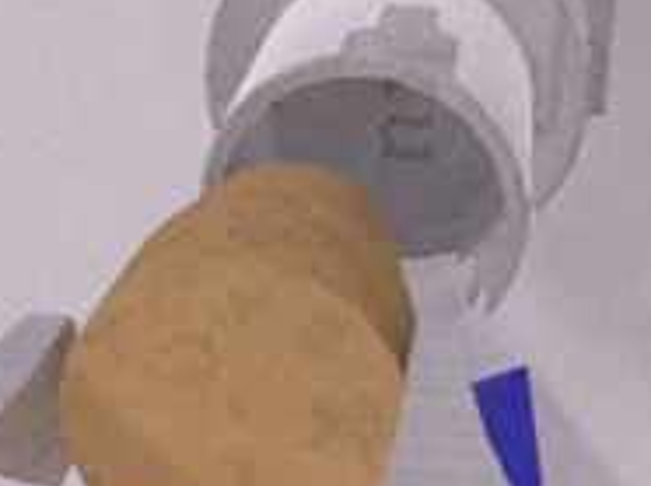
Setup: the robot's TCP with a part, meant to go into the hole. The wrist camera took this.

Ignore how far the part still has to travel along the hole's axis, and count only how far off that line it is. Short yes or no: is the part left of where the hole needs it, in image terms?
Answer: Yes
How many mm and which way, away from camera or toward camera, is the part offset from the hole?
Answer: 4 mm away from the camera.
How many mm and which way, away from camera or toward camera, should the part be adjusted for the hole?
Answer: 4 mm toward the camera.
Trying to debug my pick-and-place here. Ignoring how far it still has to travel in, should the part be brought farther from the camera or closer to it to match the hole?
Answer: Closer
